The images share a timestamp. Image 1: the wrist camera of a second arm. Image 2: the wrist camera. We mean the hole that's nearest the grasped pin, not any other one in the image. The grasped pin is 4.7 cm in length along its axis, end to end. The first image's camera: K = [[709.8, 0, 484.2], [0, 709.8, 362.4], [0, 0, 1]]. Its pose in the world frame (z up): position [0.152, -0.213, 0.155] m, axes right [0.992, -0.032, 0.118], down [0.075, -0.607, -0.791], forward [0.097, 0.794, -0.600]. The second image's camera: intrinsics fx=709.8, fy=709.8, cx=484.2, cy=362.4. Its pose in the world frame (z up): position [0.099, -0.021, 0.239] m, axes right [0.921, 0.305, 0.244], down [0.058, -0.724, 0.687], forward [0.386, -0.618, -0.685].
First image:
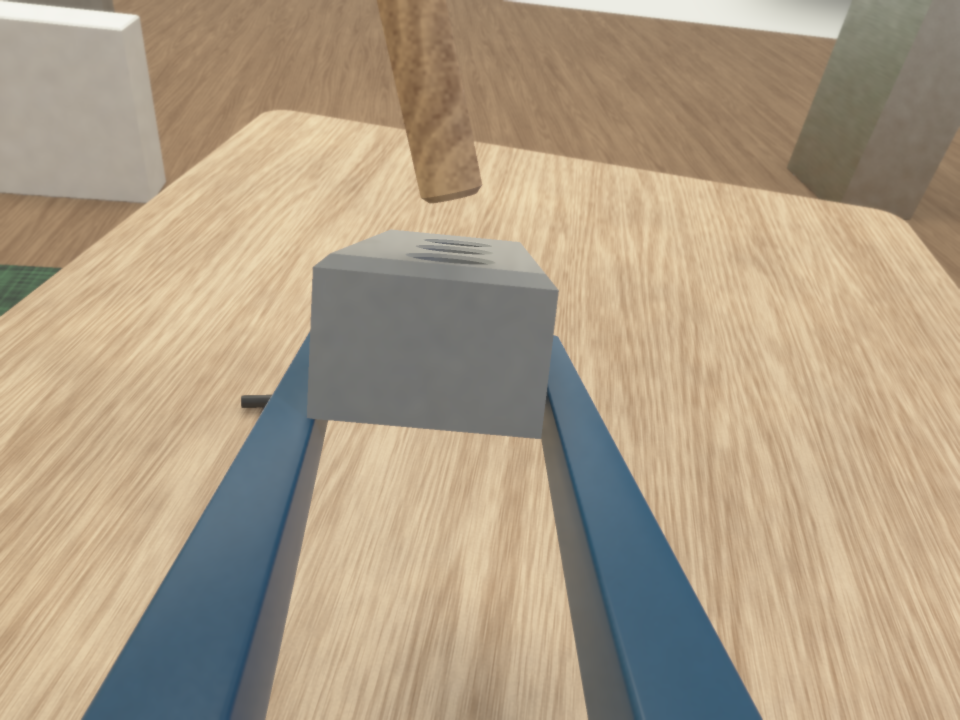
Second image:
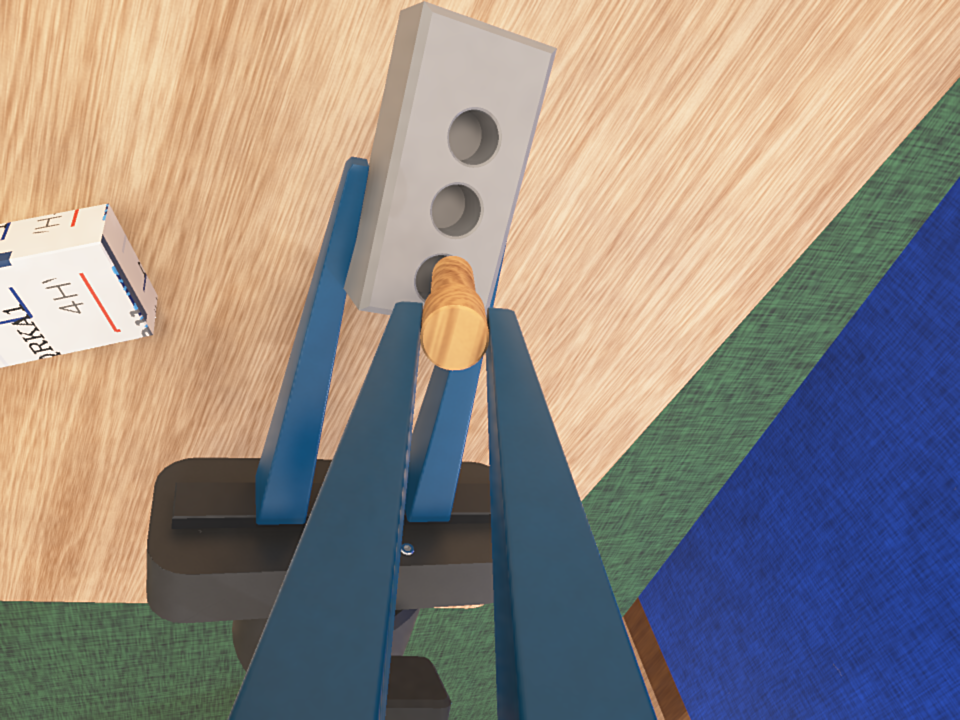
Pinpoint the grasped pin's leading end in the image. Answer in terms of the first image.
(452, 198)
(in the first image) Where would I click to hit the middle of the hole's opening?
(450, 258)
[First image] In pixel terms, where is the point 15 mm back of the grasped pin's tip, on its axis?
(431, 95)
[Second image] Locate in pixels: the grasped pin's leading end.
(452, 275)
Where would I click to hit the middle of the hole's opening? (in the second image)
(440, 280)
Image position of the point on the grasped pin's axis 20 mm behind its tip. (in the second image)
(453, 297)
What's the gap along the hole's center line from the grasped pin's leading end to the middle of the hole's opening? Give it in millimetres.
8.8 mm
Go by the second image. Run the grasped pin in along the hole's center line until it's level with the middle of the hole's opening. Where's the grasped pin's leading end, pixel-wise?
(441, 266)
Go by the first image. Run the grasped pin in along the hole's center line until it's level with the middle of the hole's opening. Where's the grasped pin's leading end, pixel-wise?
(448, 256)
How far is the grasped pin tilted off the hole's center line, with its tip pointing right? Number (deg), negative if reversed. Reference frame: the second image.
17
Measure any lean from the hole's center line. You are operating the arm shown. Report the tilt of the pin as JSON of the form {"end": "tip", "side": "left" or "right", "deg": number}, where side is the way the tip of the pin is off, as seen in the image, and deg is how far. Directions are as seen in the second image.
{"end": "tip", "side": "right", "deg": 17}
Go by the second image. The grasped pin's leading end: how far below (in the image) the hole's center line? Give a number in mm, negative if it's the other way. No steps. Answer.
-3.4
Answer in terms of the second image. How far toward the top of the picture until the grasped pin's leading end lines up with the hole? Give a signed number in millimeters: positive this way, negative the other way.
-3.4
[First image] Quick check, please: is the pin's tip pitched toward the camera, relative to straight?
No
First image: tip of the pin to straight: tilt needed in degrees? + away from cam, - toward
-4°
